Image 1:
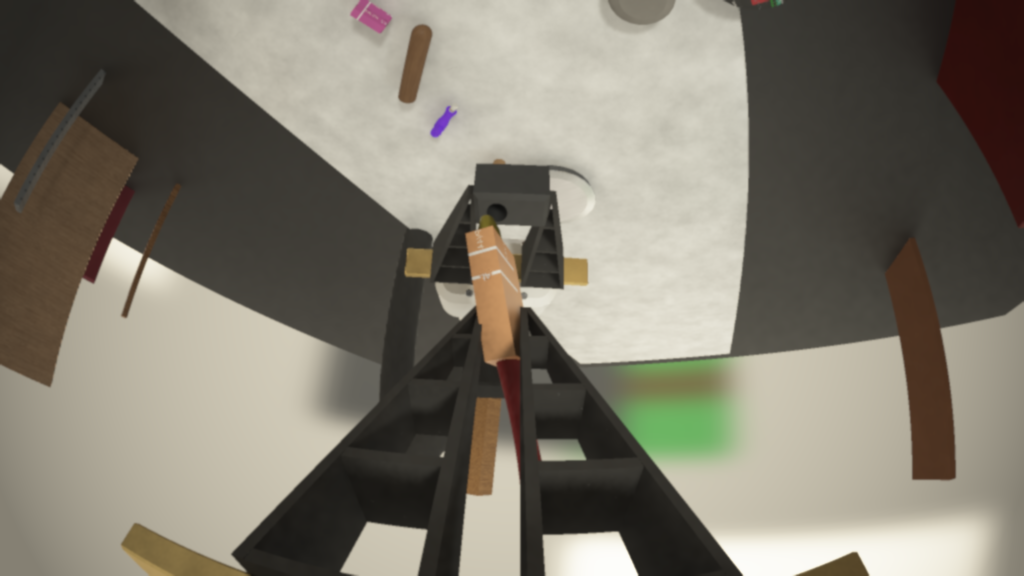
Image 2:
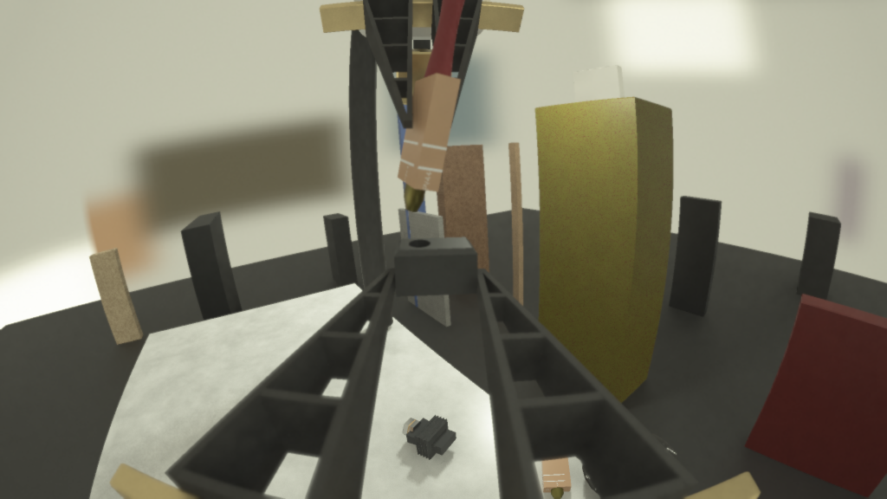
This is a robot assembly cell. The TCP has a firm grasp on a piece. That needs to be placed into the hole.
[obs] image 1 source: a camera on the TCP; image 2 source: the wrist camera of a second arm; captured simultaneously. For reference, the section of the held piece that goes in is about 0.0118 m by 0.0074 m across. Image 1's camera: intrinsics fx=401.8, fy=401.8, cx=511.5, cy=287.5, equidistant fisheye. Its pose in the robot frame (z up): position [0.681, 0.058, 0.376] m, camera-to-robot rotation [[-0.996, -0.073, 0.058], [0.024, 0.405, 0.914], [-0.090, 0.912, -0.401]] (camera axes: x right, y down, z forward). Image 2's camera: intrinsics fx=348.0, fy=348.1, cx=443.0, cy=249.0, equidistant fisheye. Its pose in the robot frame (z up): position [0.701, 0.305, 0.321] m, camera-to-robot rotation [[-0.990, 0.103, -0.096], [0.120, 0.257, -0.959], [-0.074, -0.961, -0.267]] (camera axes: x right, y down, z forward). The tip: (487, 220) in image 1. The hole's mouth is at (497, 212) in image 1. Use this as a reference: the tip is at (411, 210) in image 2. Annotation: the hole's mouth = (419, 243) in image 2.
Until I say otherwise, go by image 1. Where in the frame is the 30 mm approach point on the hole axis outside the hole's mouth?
(493, 284)
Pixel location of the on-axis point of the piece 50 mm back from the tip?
(512, 363)
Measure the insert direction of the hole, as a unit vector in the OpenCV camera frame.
[0.03, -0.91, 0.41]
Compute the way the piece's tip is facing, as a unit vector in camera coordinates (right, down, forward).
[-0.17, -0.92, 0.35]
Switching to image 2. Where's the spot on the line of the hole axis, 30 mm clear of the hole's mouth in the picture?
(417, 158)
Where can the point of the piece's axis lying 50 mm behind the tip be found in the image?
(436, 80)
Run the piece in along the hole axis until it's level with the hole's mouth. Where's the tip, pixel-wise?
(412, 237)
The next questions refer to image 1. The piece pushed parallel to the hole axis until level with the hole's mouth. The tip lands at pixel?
(488, 195)
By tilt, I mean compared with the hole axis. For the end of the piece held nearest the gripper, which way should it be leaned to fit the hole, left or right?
left
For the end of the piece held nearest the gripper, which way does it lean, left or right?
right
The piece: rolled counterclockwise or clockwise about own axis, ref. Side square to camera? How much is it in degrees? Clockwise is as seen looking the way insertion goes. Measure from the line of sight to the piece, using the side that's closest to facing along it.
counterclockwise, 13°
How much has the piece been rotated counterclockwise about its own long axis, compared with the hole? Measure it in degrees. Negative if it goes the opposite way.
17
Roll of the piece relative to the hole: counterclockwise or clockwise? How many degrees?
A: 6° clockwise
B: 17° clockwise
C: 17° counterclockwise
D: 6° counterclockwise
C
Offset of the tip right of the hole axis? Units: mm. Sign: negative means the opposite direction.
-3.4
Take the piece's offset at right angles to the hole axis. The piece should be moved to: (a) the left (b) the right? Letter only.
b
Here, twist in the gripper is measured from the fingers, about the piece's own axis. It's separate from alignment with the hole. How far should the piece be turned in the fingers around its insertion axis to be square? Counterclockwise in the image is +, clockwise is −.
-16°
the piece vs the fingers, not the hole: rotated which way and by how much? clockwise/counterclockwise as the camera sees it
counterclockwise, 16°
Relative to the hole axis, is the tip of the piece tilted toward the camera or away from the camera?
toward
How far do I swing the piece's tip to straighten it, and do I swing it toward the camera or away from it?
3°, away from the camera
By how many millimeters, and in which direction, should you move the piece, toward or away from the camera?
10.6 mm away from the camera
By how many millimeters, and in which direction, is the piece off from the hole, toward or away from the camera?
10.6 mm toward the camera
